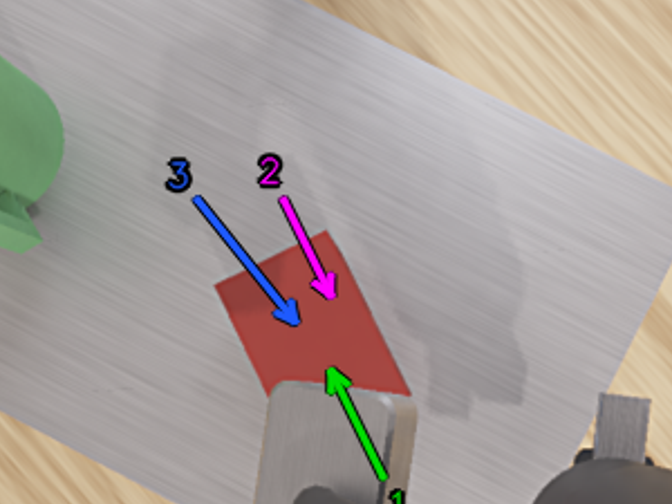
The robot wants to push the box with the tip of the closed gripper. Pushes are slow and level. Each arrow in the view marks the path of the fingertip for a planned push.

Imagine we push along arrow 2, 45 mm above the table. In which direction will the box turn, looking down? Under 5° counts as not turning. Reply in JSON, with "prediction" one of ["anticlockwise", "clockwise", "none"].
{"prediction": "clockwise"}
